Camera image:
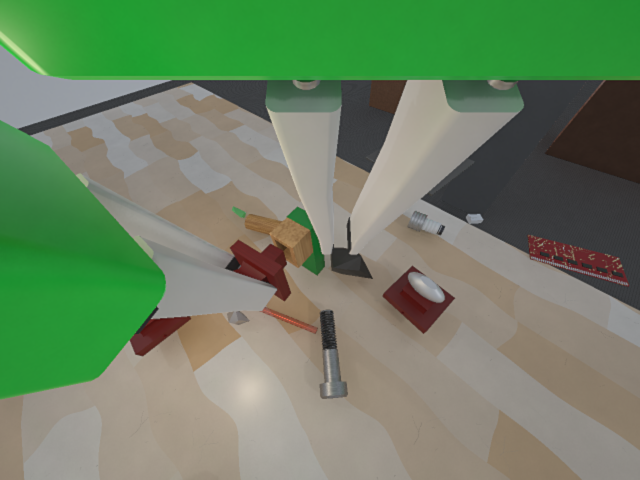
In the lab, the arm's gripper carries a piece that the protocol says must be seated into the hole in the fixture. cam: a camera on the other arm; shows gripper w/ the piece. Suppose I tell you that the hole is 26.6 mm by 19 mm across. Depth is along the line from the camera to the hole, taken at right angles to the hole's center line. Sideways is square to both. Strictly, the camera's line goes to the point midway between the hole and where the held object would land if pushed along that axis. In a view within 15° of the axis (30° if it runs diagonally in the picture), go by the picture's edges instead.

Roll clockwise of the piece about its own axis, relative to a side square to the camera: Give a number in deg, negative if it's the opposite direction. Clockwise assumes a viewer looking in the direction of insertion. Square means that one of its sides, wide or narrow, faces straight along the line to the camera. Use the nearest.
-30

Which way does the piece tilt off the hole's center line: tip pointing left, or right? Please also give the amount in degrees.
2 deg left

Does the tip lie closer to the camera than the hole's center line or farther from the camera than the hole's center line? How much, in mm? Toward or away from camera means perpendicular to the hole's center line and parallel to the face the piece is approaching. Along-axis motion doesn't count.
Unclear from this view: somewhere between 9.0 mm closer and 4.0 mm farther. I'd look again from closer, or from another side.

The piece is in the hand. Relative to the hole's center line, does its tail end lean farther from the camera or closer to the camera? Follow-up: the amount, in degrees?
3 deg closer
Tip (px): (279, 253)
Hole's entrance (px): (284, 251)
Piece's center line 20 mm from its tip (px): (265, 269)
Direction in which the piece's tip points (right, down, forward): [0.55, -0.67, 0.49]
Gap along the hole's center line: 6.2 mm
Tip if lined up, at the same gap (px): (280, 256)
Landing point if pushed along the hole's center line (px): (283, 249)
